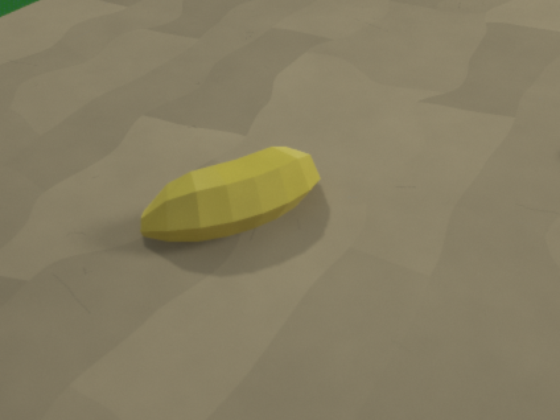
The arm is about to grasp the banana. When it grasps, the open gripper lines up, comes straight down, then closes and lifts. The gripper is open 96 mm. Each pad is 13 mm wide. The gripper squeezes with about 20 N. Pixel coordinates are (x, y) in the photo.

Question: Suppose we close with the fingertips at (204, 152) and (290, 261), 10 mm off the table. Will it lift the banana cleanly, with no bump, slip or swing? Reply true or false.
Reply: true
